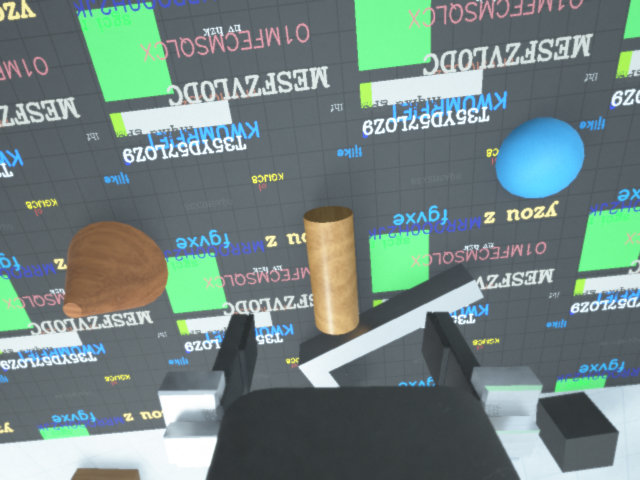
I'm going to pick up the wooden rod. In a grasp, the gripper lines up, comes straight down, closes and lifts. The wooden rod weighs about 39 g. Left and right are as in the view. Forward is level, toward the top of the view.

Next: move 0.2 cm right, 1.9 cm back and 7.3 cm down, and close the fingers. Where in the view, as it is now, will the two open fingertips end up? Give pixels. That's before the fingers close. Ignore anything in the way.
(278, 286) and (391, 284)

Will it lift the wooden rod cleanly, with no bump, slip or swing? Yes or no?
No

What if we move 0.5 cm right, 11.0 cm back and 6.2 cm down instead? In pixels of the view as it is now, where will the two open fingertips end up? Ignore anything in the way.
(286, 405) and (387, 403)

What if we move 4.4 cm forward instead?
(248, 239) and (436, 237)

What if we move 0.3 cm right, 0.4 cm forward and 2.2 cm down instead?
(269, 296) and (418, 295)

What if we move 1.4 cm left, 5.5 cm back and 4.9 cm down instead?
(250, 356) and (368, 354)
